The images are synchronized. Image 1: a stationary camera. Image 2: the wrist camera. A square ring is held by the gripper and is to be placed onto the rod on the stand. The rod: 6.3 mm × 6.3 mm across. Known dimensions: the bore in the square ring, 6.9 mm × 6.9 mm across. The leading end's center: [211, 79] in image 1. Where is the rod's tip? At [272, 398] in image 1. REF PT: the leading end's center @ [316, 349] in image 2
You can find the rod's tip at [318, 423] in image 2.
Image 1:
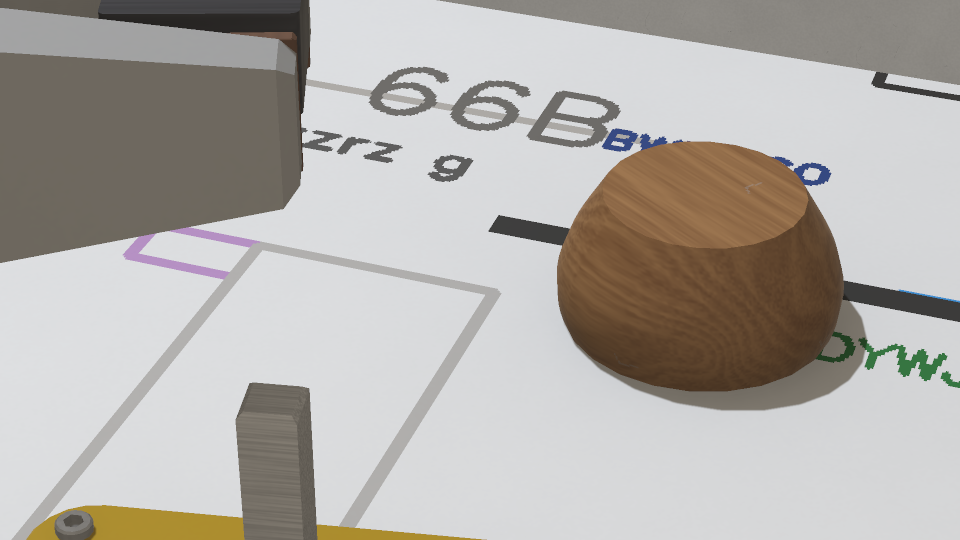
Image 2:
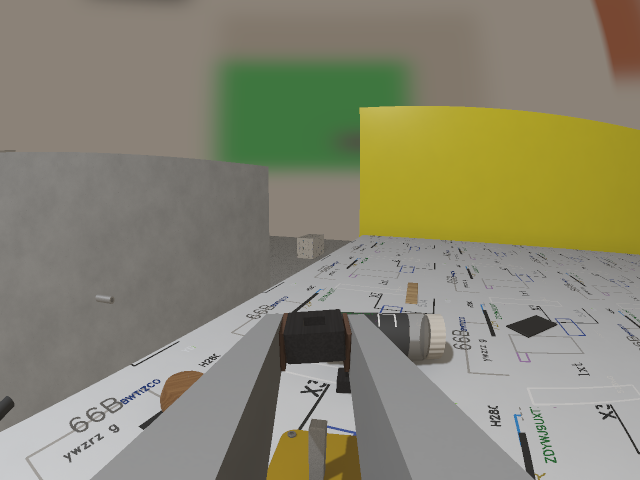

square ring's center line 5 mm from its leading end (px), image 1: [208, 29]
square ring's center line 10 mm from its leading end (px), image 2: [314, 321]
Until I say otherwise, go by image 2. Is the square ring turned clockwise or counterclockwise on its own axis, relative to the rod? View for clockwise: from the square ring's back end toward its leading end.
counterclockwise
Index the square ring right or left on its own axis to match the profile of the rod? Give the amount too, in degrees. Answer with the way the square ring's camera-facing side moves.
10° left
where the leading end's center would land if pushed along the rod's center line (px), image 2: [315, 430]
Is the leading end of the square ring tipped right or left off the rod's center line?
right
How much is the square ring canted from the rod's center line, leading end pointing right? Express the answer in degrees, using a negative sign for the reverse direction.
5
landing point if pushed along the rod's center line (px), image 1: [235, 393]
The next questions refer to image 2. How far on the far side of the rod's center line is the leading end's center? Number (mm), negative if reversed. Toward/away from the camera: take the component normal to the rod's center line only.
-3.9
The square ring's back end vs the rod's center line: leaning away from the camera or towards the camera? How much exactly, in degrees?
1° away
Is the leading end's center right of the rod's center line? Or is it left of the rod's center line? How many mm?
0.9 mm left
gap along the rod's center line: 36.5 mm
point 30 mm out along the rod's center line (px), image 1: [256, 143]
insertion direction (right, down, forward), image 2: [0.00, 0.99, 0.17]
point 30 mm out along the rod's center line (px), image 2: [319, 360]
